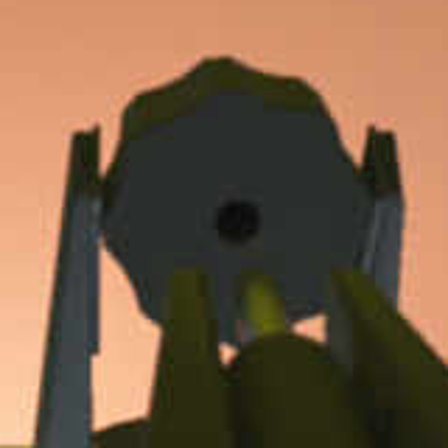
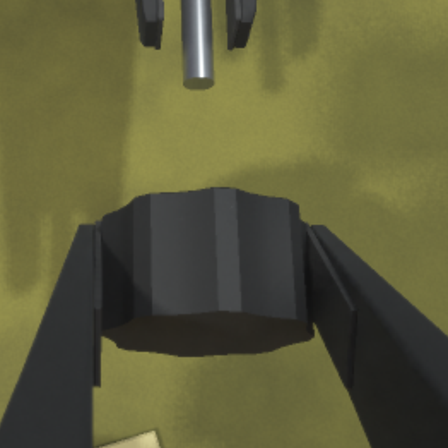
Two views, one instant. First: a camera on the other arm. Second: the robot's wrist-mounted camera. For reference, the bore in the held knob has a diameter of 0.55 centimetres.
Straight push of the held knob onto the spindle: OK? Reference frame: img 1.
Yes. It's lined up and straight, so push it straight on.
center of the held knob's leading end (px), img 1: (237, 222)
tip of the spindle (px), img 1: (255, 290)
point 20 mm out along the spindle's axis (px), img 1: (240, 231)
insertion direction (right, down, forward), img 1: [0.00, 0.26, -0.97]
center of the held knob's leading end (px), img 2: (203, 221)
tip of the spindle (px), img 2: (198, 83)
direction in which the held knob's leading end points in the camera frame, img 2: [0.00, -0.92, 0.39]
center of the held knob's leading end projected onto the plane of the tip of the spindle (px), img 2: (198, 83)
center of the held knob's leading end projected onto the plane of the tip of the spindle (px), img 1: (255, 290)

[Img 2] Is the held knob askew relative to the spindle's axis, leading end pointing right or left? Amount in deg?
0 degrees
